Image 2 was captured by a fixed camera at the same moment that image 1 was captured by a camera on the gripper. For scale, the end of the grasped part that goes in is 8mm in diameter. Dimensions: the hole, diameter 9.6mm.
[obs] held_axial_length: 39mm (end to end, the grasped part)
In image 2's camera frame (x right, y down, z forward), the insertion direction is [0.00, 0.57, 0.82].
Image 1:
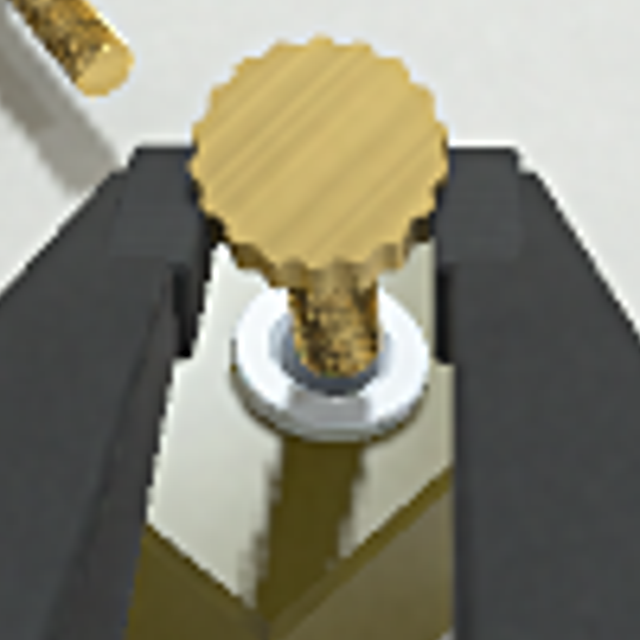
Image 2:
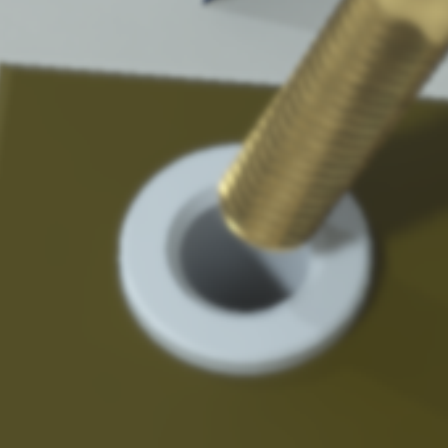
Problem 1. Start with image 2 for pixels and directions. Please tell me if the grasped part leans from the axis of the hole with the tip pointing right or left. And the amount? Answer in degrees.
Left, 20.5°

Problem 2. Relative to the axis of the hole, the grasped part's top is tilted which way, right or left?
Right

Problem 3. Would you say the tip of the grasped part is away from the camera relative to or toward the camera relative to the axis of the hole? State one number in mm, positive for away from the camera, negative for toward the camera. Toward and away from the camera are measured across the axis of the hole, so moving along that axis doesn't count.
1.3

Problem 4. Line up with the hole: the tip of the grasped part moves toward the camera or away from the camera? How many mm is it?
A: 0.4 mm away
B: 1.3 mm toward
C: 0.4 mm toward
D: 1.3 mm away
B

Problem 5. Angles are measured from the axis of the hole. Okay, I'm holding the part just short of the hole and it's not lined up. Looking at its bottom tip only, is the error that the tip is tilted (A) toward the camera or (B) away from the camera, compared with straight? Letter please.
A
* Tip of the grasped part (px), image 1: (337, 339)
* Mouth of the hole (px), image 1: (331, 348)
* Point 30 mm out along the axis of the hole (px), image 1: (379, 115)
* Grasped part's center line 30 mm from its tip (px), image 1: (323, 198)
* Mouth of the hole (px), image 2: (245, 248)
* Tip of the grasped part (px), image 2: (267, 207)
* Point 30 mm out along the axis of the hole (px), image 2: (250, 12)
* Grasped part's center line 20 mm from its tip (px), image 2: (378, 49)
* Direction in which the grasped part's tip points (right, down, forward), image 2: [-0.35, 0.57, 0.74]
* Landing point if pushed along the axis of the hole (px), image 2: (266, 233)
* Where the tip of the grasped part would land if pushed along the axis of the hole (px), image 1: (332, 365)

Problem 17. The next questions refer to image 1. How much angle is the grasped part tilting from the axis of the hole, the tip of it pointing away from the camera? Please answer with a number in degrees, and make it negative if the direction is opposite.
19.9

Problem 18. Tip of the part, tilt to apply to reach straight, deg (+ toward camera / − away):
19.9°
